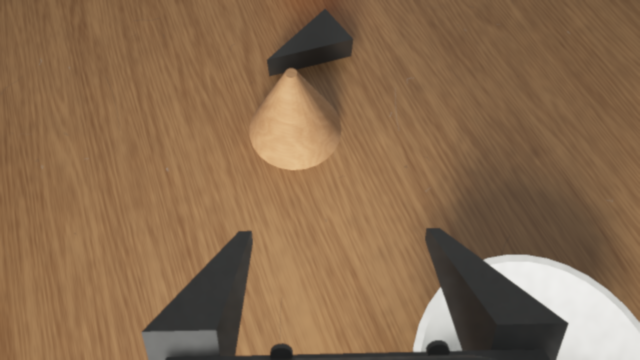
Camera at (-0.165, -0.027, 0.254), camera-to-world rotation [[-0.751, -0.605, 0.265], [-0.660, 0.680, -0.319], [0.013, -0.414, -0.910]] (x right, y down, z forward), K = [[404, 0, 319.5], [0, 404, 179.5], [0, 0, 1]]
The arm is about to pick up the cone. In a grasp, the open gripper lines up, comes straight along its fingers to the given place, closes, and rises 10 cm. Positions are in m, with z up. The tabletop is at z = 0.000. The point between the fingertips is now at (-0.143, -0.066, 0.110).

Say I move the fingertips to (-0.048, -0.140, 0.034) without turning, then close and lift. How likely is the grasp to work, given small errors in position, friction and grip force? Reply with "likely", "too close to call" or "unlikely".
too close to call
